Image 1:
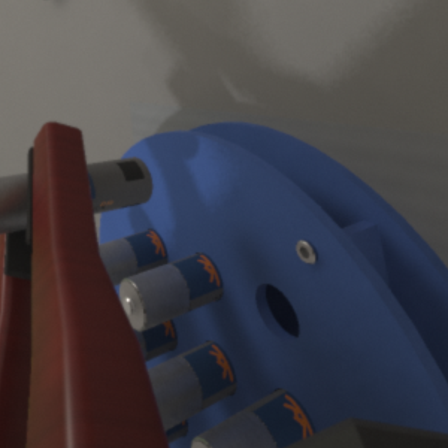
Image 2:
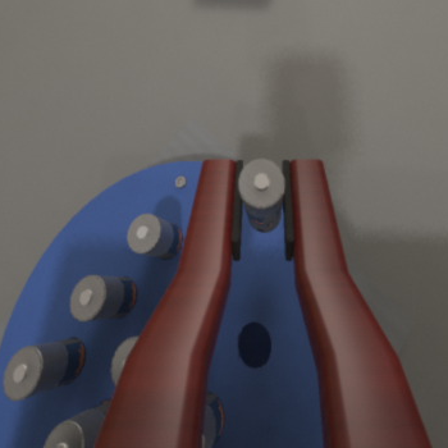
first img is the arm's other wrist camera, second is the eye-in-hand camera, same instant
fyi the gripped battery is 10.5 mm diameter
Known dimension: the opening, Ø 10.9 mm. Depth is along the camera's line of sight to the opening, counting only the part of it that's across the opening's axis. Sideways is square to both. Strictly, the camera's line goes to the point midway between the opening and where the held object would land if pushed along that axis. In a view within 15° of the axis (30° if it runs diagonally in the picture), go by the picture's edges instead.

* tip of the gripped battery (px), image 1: (139, 179)
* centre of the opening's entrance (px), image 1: (276, 312)
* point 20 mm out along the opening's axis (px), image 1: (211, 343)
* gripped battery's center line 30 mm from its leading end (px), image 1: (34, 198)
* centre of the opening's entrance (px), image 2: (253, 345)
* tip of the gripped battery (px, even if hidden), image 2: (264, 213)
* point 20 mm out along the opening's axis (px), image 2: (243, 353)
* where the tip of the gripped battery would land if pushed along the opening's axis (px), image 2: (271, 222)
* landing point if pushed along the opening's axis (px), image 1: (202, 164)
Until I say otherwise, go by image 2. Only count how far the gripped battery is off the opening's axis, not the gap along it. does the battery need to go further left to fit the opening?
yes
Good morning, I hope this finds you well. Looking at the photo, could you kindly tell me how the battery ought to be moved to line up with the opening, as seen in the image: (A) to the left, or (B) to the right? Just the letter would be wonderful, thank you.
A
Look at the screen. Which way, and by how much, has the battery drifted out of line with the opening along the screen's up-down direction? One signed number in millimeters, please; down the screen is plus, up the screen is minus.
-32.3 mm
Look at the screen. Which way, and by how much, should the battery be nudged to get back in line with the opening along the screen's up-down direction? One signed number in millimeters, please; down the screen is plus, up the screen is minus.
+32.3 mm
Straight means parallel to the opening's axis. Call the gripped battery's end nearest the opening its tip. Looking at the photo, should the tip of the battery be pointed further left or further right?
It should be pointed further right.
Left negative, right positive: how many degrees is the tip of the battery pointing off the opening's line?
-6°
